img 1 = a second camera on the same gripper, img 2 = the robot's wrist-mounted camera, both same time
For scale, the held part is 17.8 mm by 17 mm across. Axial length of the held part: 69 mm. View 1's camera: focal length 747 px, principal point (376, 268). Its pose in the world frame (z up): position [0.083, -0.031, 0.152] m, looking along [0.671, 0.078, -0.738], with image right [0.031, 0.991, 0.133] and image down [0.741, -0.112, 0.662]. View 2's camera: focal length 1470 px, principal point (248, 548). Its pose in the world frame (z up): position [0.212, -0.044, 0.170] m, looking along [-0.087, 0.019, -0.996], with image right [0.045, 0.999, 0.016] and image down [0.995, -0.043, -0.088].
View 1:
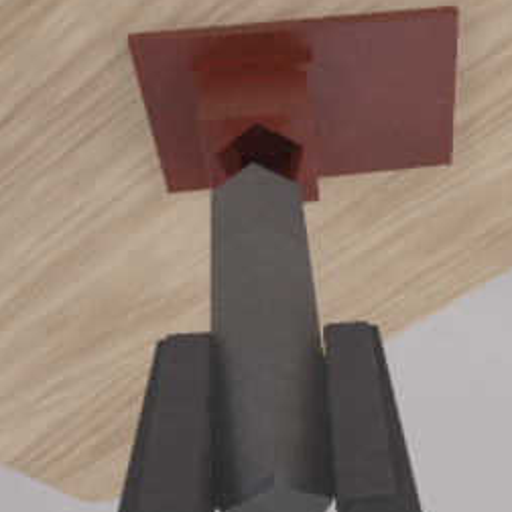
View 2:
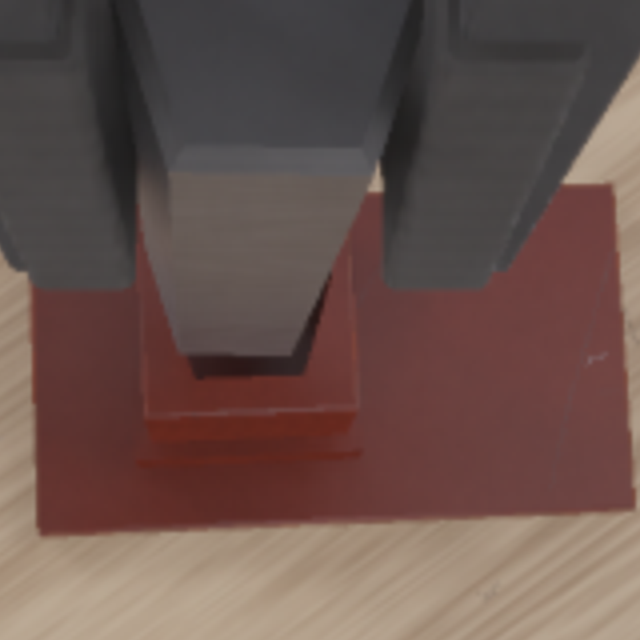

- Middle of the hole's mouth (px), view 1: (261, 163)
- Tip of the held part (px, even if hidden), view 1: (256, 196)
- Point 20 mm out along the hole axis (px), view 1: (263, 221)
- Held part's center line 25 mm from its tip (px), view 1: (263, 286)
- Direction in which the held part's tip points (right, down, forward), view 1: [-0.16, -0.71, 0.68]
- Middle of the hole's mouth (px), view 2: (246, 303)
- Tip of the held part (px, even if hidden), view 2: (235, 280)
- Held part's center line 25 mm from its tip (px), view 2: (244, 221)
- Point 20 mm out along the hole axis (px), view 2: (249, 248)
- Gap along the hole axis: 11.0 mm
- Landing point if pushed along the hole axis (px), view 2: (234, 308)
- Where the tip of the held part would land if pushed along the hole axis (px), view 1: (255, 165)
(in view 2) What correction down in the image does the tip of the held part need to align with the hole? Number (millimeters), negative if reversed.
-0.6
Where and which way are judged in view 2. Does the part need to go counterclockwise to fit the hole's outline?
Yes
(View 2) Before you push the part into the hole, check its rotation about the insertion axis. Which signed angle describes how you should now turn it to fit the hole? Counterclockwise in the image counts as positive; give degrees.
+3°
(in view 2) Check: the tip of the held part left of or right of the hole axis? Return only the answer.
Left
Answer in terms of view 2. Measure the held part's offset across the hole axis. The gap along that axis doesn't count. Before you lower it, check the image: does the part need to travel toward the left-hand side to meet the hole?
No
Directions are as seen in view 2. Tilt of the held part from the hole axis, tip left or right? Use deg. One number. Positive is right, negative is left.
-1
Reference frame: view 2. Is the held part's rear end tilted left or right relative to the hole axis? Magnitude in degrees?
Right, 1°
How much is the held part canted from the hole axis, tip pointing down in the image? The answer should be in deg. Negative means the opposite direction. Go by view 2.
-4
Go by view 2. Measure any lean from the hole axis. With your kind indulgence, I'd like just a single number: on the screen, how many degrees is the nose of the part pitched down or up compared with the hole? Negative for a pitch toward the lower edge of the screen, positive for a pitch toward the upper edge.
+4°
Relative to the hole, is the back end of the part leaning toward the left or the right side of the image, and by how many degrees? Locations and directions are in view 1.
Toward the right side, 2 degrees
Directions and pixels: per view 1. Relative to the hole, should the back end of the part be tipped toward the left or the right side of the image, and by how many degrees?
Toward the left side, 2 degrees
